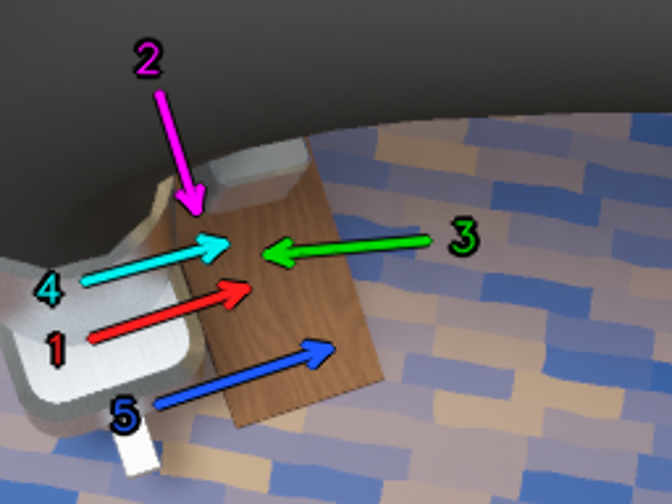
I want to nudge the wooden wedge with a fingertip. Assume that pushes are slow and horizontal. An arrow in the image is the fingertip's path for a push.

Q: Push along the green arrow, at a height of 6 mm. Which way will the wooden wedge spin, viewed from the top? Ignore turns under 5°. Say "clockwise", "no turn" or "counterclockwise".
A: no turn
